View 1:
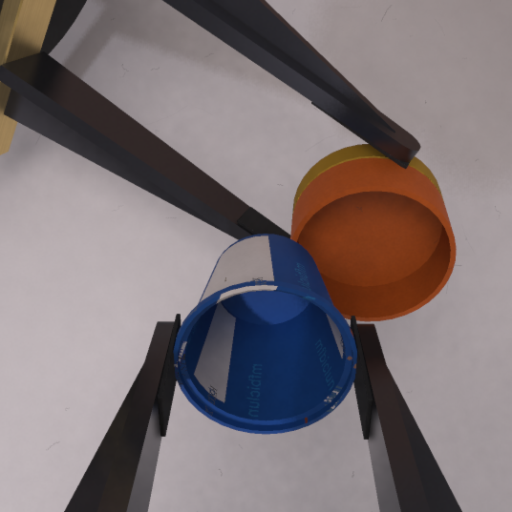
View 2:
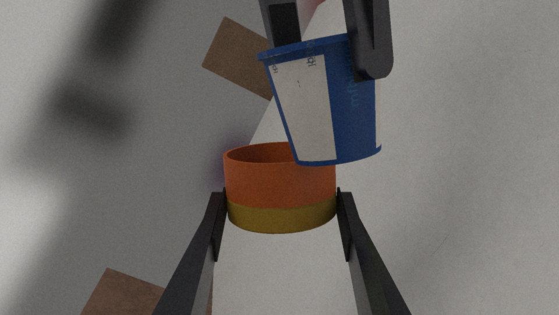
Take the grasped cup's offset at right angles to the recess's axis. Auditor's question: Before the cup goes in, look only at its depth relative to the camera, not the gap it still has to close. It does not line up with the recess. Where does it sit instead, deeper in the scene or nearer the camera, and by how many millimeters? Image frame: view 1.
Deeper in the scene, 6.9 mm

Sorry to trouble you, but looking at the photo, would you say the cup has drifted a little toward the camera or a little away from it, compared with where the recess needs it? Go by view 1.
away

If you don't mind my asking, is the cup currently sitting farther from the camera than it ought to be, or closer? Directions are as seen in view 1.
farther

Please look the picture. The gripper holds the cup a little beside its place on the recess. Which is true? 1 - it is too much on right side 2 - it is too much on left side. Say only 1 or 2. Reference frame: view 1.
2

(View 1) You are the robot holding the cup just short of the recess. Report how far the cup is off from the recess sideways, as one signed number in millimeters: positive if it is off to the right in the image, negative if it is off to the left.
-28.6 mm

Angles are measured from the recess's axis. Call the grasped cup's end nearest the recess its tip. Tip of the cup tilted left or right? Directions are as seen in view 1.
Left

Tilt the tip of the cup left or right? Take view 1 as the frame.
Right

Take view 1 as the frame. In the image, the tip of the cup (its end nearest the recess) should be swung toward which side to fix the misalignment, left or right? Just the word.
right

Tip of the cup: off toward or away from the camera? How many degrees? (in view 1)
Away, 6.5°

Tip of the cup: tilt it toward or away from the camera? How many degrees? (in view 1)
Toward, 6.5°

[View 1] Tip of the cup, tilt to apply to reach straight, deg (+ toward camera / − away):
6.5°
